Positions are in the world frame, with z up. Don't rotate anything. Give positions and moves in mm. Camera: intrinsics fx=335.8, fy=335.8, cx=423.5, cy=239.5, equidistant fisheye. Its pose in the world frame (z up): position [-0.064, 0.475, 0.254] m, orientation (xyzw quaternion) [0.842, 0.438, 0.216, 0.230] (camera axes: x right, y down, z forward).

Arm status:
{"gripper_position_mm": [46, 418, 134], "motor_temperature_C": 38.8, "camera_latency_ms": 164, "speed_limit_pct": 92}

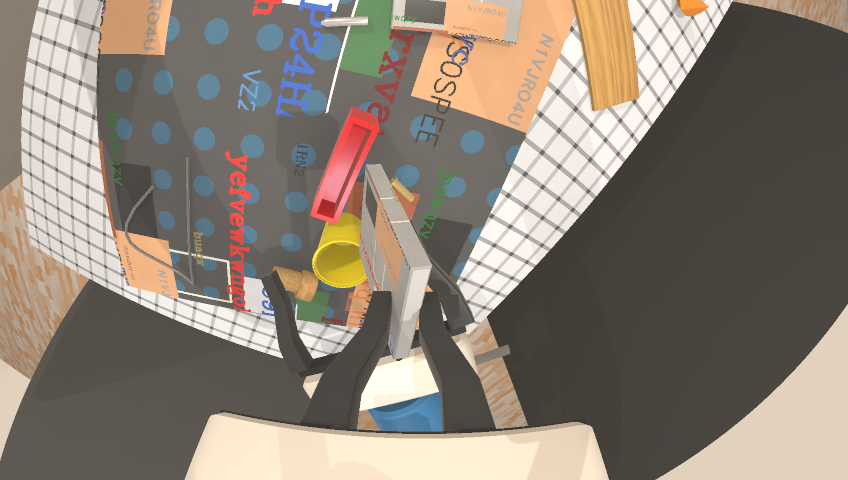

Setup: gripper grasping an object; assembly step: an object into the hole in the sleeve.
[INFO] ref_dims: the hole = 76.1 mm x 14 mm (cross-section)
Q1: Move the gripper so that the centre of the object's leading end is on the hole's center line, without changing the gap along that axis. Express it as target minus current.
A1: [-24, -5, 0]
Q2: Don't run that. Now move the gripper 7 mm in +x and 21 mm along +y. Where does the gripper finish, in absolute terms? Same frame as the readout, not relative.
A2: [53, 439, 134]
